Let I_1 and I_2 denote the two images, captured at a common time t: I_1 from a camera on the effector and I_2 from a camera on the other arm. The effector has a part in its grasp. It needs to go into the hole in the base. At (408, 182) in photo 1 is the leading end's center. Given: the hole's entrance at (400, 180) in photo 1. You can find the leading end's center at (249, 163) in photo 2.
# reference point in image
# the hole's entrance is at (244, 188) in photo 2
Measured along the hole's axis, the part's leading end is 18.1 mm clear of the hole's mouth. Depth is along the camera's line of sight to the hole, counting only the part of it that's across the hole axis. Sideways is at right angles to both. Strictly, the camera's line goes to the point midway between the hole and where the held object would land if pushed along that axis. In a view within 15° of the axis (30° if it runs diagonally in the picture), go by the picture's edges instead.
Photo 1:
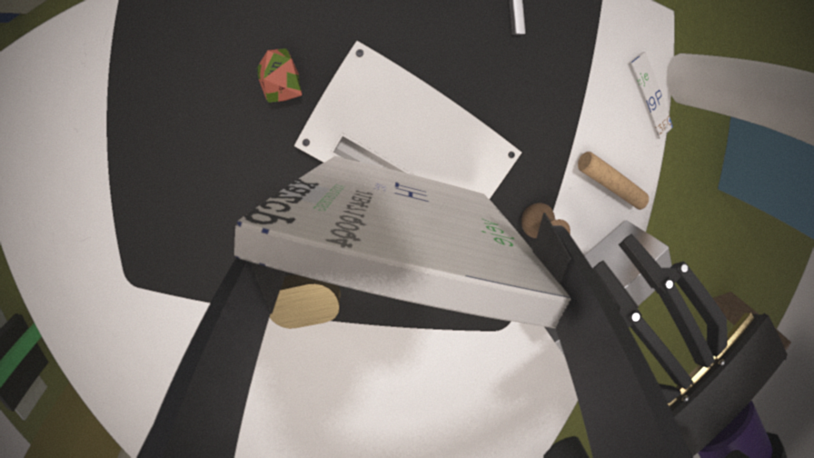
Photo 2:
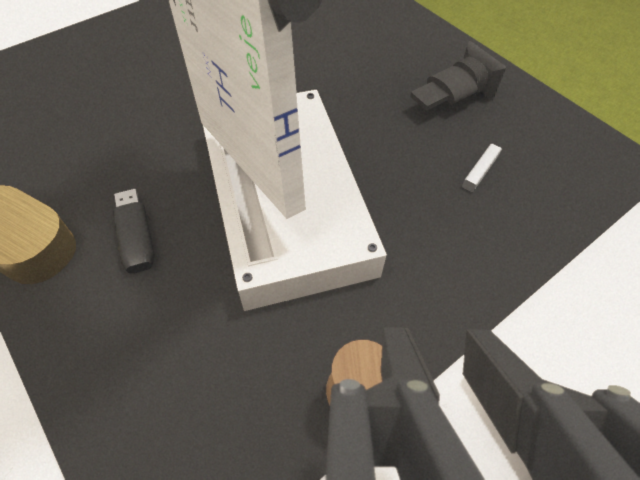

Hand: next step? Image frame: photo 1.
Swing the part's tail end 5° right and 6° farther from the camera, pivoting on its leading end. Twist it 18° clockwise, as seen from its tail end. Shift the part 3.7 mm left and 2.6 mm farther from the camera. Then guide it straight in.
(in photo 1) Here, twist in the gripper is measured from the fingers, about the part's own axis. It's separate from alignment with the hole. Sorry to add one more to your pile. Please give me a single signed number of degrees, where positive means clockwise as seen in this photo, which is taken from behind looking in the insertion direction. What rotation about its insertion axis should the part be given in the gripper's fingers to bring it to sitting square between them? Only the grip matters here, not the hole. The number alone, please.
-14
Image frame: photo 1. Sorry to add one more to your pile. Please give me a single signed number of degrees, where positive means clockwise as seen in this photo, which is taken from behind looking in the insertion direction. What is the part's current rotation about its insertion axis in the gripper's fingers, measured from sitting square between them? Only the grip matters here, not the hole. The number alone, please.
14
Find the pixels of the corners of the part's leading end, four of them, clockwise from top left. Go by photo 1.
(335, 157), (482, 194), (478, 207), (332, 171)
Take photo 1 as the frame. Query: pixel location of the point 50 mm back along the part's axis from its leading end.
(408, 206)
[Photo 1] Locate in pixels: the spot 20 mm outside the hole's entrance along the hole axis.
(404, 189)
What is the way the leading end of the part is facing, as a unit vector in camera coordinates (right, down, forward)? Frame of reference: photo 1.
[0.00, -0.34, 0.94]
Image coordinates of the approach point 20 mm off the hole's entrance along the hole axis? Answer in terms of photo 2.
(239, 163)
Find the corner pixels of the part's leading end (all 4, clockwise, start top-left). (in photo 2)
(204, 124), (217, 119), (303, 211), (288, 219)
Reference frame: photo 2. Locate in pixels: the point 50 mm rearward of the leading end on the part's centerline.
(231, 72)
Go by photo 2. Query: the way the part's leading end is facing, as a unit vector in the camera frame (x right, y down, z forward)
[0.03, 0.65, 0.76]
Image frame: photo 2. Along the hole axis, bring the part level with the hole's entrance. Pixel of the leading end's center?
(252, 186)
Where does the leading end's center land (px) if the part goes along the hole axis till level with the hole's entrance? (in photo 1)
(404, 174)
